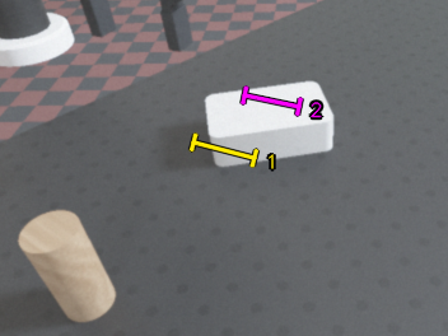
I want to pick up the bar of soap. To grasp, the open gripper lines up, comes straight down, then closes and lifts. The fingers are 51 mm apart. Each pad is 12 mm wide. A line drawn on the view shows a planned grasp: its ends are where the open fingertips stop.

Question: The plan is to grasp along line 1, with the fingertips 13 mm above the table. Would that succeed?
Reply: No
